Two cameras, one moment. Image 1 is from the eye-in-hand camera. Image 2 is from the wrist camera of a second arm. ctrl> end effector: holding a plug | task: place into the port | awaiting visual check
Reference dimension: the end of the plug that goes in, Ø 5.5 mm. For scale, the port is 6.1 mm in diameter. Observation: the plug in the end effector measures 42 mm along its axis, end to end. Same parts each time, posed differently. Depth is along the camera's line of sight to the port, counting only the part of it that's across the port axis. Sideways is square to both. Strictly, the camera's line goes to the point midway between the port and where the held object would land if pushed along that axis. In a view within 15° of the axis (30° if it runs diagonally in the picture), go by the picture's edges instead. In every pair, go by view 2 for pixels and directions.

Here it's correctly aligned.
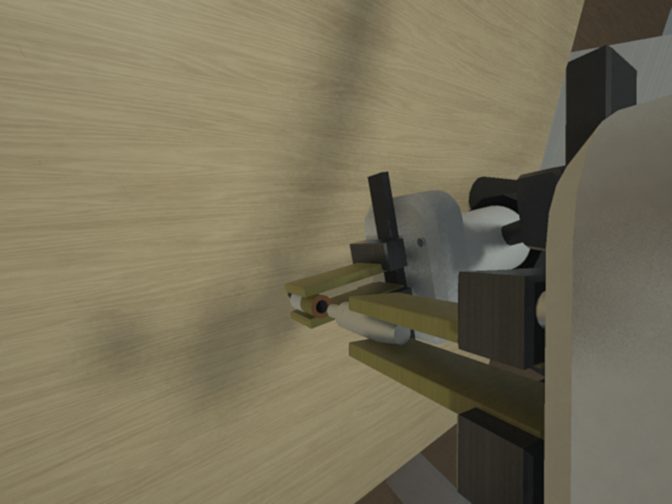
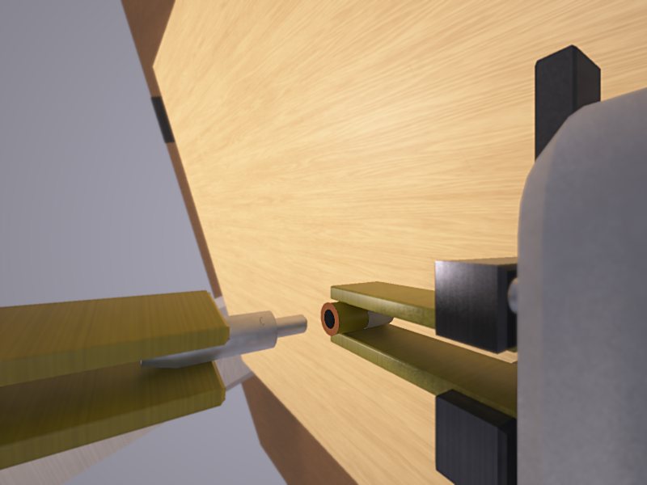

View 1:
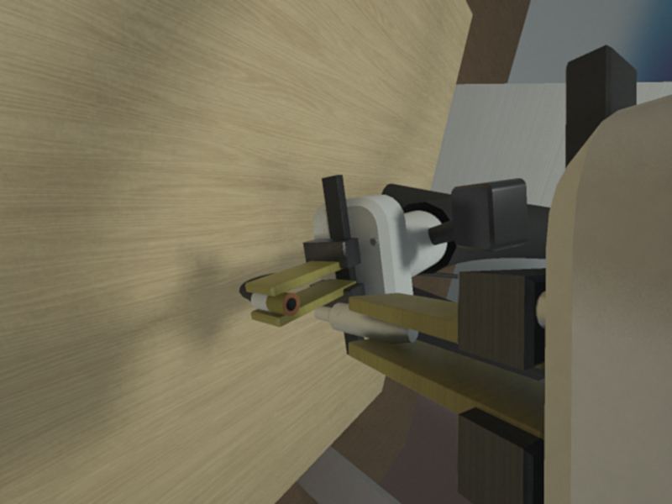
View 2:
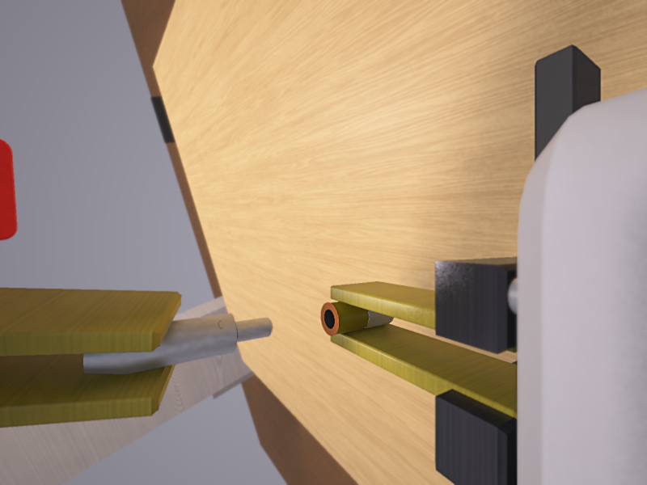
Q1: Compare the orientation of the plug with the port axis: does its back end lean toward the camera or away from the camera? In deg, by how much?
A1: away, 1°
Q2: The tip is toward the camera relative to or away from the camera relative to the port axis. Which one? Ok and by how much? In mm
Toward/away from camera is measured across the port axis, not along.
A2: away, 2.4 mm
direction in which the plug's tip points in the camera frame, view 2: [0.85, 0.00, 0.53]

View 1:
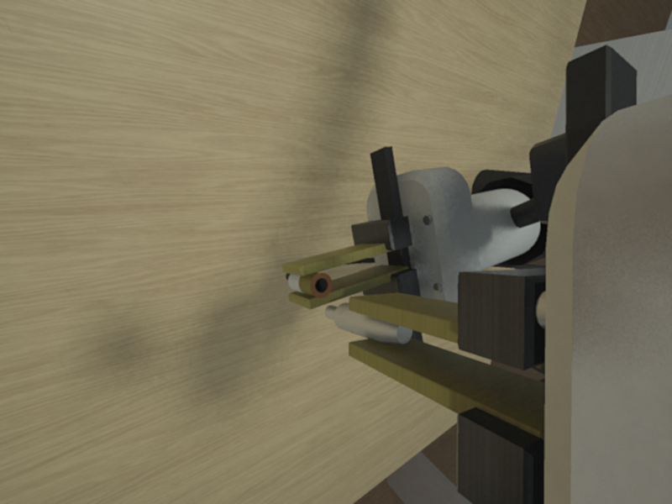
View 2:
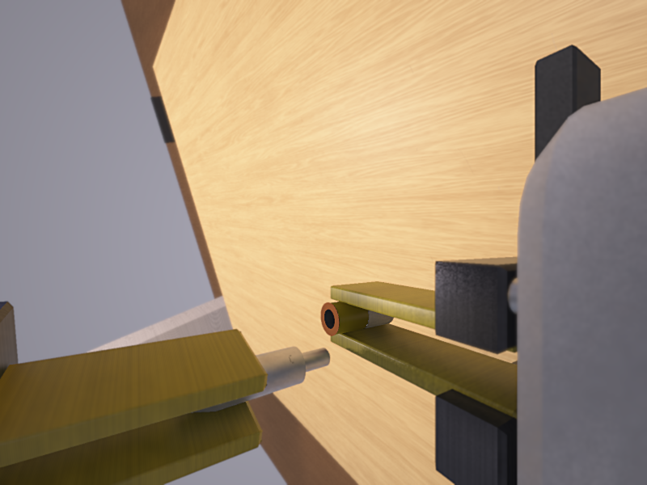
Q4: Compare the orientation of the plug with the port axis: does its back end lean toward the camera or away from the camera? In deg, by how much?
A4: toward, 3°
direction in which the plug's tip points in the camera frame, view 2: [0.81, 0.00, 0.59]

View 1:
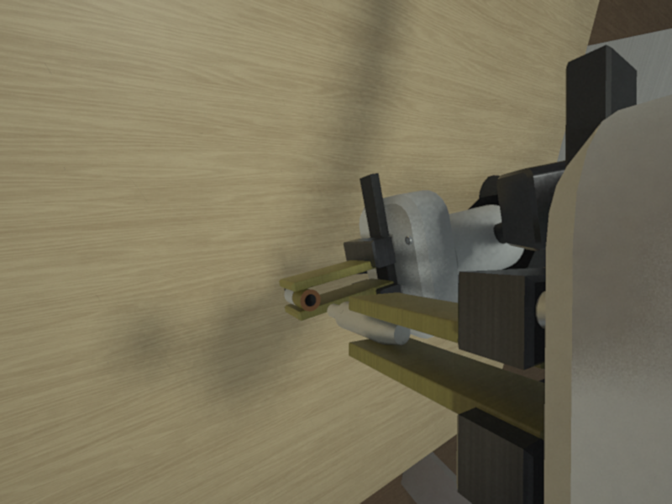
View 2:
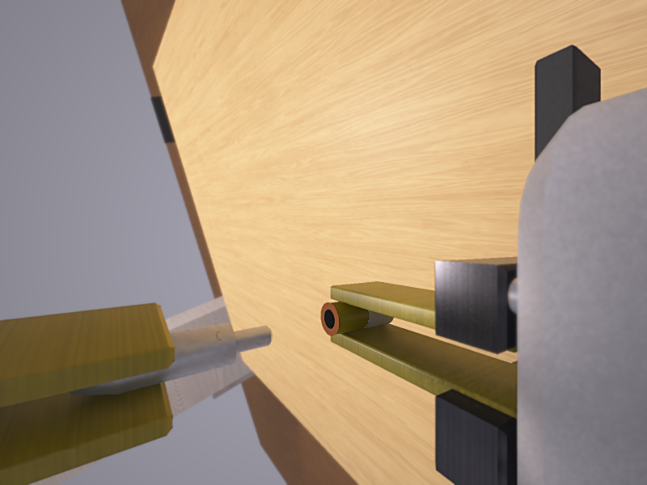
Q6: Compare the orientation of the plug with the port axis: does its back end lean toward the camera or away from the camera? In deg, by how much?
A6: toward, 3°
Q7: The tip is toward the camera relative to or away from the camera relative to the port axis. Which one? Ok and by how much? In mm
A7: toward, 0.2 mm
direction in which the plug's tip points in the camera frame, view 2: [0.81, -0.01, 0.58]

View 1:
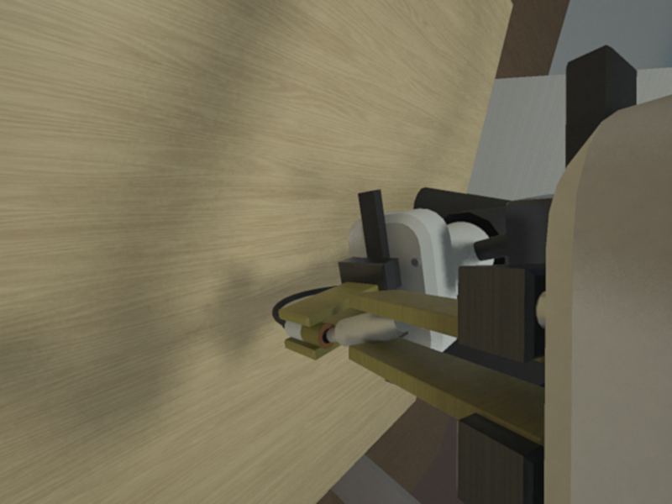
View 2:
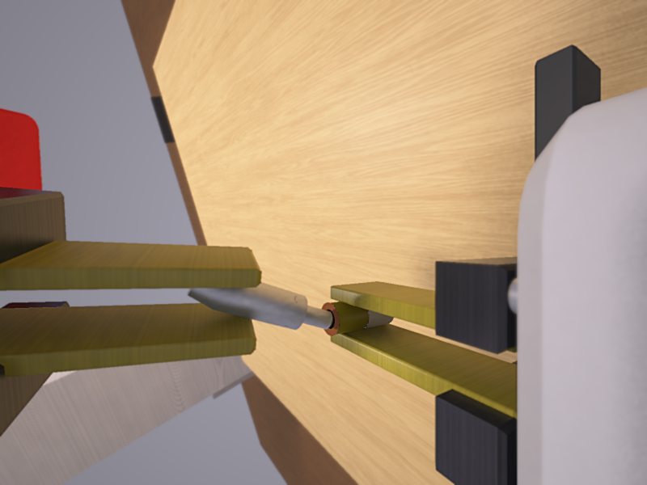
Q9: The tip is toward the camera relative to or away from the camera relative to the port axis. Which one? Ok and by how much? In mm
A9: toward, 1.1 mm
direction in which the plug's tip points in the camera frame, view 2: [0.83, 0.35, 0.43]
